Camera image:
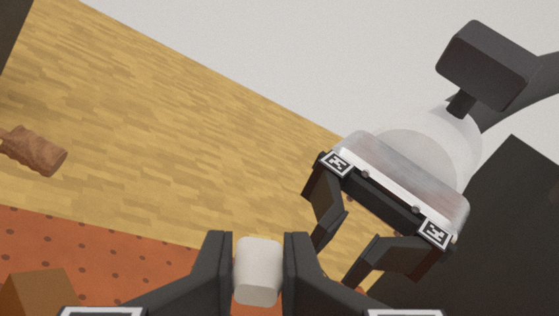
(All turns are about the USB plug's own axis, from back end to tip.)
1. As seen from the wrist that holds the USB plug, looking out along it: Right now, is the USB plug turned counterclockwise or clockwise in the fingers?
clockwise

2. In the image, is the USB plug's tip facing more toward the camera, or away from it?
away

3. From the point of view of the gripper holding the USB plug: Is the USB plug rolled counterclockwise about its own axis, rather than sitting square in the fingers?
no
